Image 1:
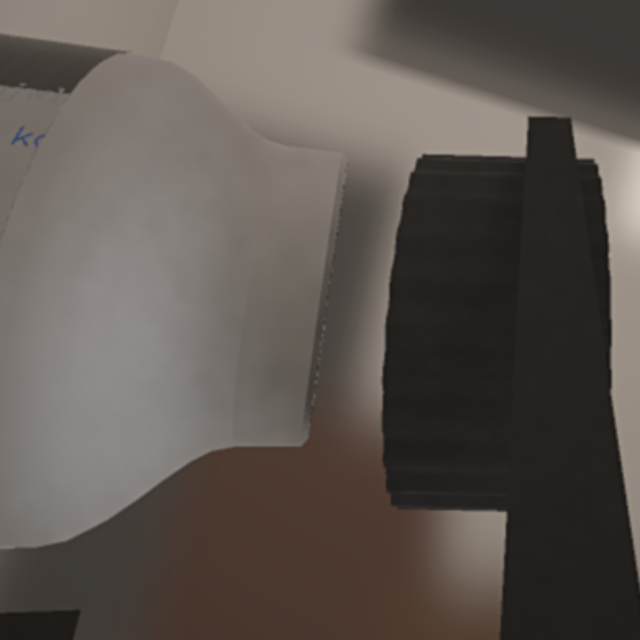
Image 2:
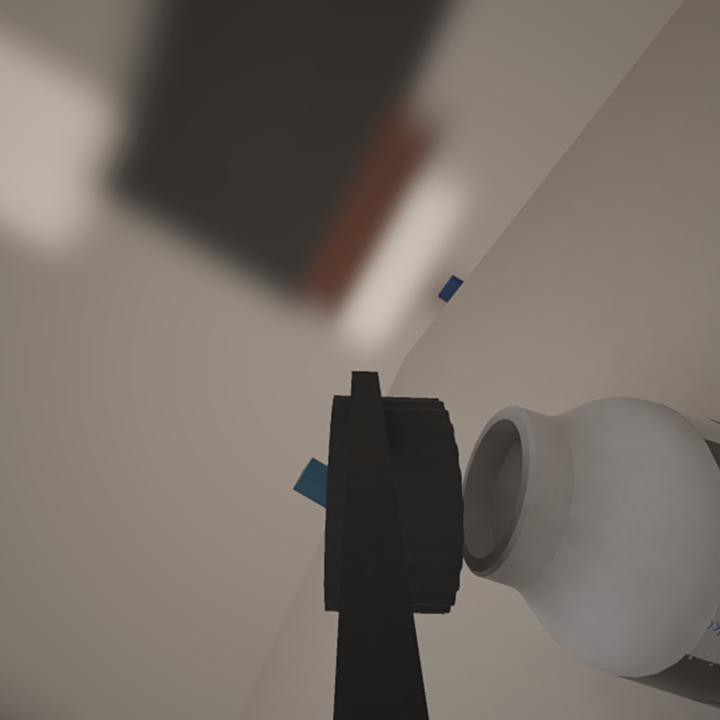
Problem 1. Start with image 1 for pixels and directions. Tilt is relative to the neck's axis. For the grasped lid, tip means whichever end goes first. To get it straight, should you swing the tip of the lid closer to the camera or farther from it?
closer
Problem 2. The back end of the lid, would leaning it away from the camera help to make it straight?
Yes
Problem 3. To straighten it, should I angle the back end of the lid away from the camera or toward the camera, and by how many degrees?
Away from the camera, 15.3 degrees
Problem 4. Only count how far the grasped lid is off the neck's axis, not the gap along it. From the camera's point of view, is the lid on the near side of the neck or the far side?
The near side.
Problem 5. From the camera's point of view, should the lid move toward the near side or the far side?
Toward the far side.
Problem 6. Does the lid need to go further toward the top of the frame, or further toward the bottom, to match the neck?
Further toward the top
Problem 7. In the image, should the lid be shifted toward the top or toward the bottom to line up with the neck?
Toward the top
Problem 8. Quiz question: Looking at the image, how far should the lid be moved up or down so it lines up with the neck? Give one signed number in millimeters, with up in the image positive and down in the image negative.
+4 mm
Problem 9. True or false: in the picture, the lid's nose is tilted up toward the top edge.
False
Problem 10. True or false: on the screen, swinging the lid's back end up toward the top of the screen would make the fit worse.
True
